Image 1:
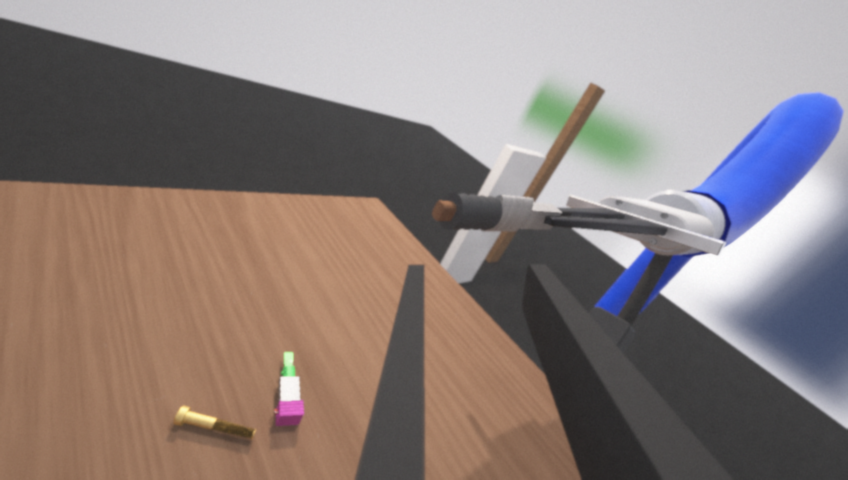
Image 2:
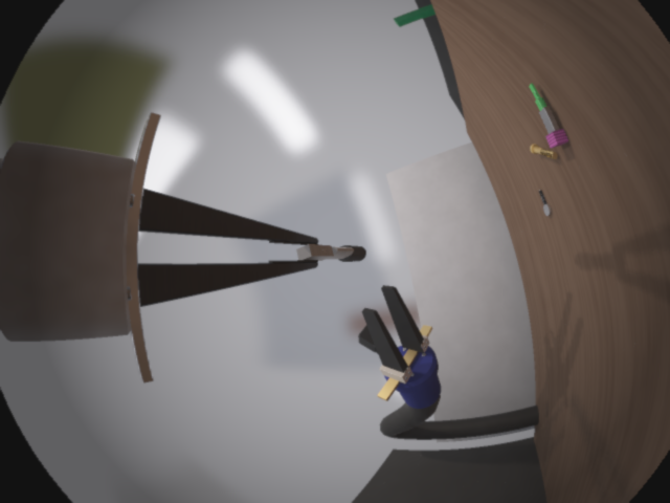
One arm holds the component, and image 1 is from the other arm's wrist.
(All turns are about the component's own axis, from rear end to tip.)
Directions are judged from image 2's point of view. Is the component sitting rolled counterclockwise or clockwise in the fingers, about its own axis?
Counterclockwise
